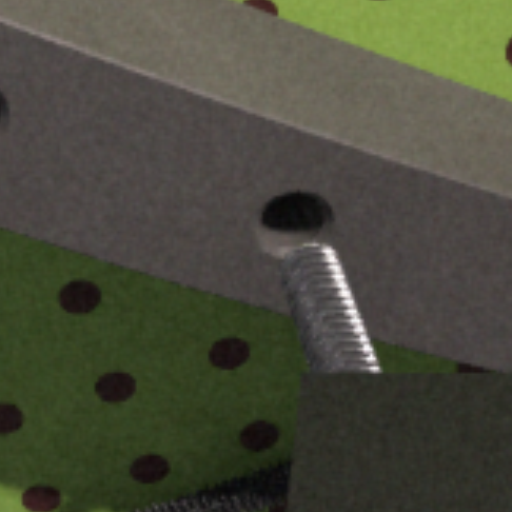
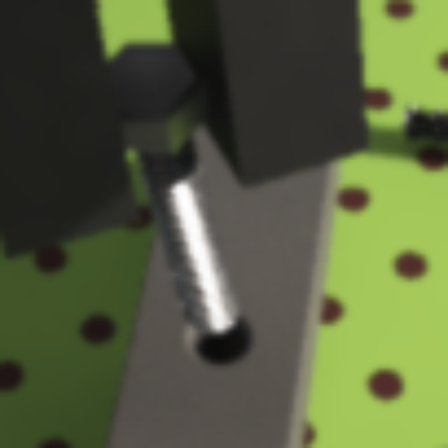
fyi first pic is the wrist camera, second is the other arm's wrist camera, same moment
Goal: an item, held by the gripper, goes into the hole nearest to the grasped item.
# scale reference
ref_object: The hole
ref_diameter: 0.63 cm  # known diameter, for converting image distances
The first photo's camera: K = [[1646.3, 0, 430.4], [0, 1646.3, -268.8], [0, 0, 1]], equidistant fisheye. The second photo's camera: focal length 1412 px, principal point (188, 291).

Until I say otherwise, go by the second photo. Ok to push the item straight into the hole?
No. Swing the item's tail end 6.7° right and 2.1° away from the camera, pivoting on its tip. Shift the item 1 mm right. Then guide it straight in.

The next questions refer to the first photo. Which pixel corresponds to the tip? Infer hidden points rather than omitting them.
(308, 264)

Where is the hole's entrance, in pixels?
(294, 225)

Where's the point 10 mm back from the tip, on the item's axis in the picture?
(333, 336)

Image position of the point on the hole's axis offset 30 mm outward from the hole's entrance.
(371, 420)

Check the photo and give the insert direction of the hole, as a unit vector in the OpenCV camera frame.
[-0.28, -0.28, 0.92]

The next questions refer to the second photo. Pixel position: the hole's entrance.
(218, 337)

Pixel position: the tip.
(211, 313)

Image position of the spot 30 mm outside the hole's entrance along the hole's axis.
(210, 173)

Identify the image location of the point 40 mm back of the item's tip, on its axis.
(145, 81)

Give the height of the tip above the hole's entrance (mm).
6 mm

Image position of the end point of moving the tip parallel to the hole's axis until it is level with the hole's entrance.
(213, 340)

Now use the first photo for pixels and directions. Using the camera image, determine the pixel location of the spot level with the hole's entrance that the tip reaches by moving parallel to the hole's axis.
(295, 231)
